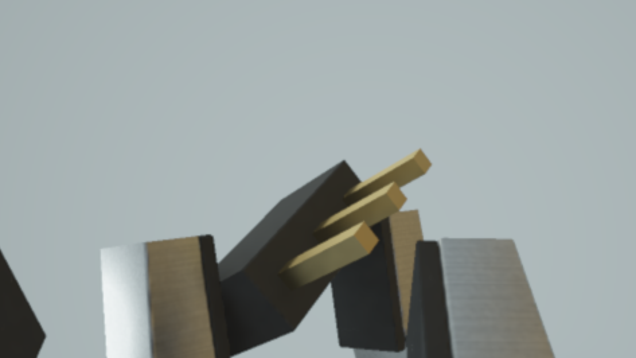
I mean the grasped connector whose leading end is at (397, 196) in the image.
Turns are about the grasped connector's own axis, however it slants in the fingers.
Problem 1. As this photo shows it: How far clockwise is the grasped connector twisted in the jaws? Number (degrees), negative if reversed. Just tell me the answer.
-31.4
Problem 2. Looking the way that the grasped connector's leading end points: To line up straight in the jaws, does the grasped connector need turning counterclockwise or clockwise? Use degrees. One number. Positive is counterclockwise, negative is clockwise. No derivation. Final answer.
31.4
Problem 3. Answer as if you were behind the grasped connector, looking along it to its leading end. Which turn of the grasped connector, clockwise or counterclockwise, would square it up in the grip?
counterclockwise
